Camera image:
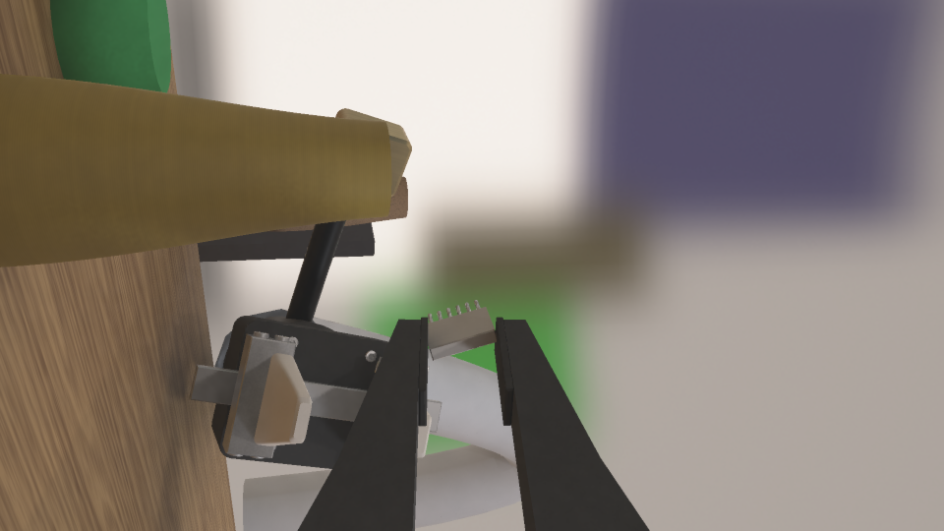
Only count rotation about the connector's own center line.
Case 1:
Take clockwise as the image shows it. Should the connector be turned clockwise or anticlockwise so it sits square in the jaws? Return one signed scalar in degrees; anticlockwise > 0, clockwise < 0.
-15.2
